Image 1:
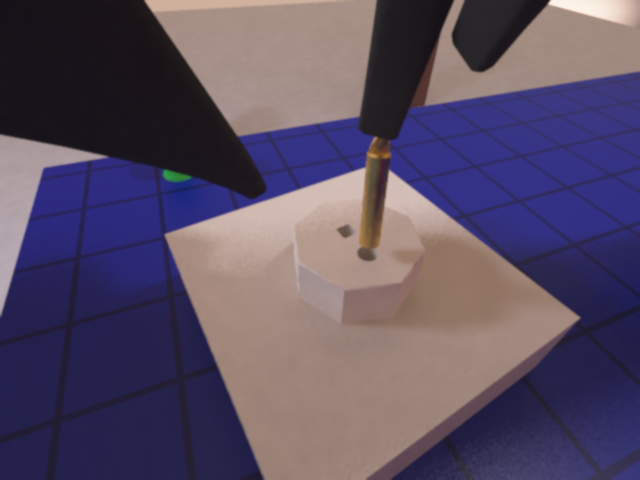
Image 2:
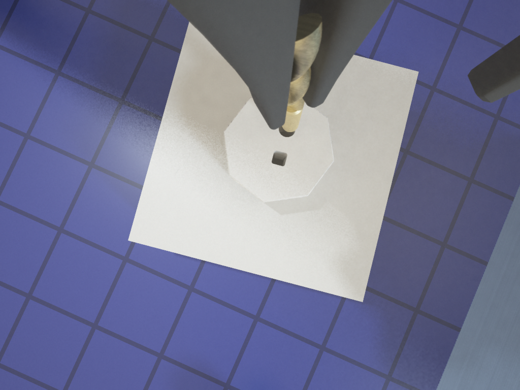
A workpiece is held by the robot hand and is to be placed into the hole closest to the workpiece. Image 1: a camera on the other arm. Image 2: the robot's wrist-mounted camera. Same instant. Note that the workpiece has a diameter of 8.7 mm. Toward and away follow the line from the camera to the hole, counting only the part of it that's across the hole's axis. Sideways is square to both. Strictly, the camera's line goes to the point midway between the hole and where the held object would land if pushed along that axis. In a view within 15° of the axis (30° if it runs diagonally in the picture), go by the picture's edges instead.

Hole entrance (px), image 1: (367, 253)
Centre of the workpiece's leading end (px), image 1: (369, 244)
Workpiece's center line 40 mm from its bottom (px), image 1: (378, 155)
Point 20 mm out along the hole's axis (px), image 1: (373, 219)
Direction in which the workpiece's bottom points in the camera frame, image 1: [-0.01, 0.82, 0.57]
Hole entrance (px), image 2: (287, 128)
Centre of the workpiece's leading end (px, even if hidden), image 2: (290, 123)
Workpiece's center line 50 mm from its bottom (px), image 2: (292, 95)
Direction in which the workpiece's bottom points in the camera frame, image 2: [0.09, -0.08, 0.99]
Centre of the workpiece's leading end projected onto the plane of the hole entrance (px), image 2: (288, 127)
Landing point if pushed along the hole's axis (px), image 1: (367, 255)

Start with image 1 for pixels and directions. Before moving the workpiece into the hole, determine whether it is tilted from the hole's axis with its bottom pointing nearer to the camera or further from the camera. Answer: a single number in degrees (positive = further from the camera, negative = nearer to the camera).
-8.5

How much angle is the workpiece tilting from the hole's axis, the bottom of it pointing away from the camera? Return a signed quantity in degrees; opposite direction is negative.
-8.5

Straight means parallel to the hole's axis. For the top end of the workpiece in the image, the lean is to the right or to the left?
left

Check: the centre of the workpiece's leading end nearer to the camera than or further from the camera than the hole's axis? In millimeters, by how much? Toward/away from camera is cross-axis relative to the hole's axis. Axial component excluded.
Nearer, 1.0 mm
